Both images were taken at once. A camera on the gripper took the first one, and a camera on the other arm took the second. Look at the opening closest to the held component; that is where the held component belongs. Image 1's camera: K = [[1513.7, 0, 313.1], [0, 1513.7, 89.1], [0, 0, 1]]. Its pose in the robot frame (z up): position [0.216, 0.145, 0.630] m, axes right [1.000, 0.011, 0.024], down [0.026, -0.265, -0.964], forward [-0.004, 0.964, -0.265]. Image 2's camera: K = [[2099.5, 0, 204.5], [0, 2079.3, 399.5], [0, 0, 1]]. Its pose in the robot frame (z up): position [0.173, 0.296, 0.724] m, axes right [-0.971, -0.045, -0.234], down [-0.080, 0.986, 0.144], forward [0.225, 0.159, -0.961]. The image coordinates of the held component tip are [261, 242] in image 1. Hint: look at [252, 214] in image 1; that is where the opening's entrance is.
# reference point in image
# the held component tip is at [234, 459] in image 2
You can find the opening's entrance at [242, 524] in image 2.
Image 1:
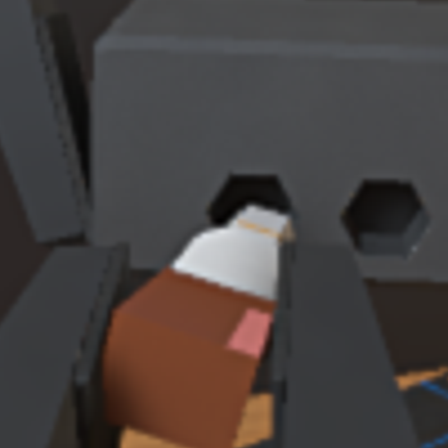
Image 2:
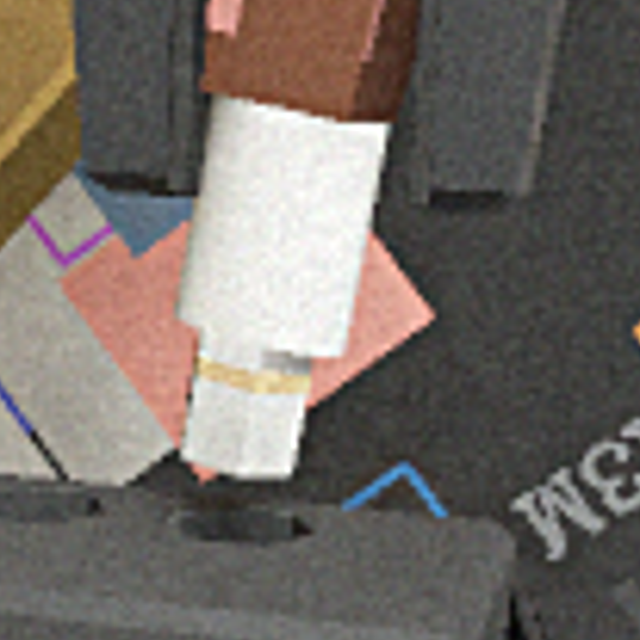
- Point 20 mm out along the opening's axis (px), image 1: [244, 261]
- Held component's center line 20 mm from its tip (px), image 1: [228, 295]
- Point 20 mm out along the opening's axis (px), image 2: [251, 283]
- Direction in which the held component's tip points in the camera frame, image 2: [-0.17, 0.96, 0.24]
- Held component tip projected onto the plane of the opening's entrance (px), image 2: [232, 515]
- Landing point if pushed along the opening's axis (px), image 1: [262, 231]
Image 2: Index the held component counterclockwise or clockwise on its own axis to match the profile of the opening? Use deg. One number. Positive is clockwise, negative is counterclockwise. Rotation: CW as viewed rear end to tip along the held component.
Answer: -13
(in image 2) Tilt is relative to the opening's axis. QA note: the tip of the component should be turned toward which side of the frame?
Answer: Right
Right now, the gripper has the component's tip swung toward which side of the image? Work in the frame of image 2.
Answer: Left
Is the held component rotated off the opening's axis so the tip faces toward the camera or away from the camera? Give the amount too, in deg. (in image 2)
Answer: 1 degree away
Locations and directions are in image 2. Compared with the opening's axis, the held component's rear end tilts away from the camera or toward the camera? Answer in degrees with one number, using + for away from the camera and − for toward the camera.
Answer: -1
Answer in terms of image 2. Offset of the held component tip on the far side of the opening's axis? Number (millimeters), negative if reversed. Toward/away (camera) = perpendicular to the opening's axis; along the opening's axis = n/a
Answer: 3
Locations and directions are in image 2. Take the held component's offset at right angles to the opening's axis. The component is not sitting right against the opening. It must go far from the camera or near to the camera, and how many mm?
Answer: Near to the camera, by 3 mm.
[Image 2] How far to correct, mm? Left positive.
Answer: -1 mm
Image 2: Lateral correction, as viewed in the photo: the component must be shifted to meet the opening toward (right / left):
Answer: Right
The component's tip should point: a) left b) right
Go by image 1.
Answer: a
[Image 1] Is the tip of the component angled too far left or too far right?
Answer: Too far right
